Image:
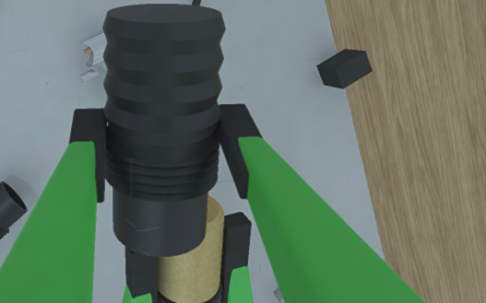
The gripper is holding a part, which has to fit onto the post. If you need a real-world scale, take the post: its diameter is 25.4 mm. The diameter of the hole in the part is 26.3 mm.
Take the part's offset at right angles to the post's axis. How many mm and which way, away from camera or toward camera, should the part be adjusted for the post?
14 mm away from the camera.

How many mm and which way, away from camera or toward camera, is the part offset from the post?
14 mm toward the camera.

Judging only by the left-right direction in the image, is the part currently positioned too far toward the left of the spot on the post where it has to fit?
Yes

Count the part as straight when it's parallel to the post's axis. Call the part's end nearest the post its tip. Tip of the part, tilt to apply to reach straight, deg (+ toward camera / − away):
-5.3°

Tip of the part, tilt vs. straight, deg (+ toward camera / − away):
5.3°

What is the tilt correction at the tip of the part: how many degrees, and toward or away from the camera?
5.3° away from the camera
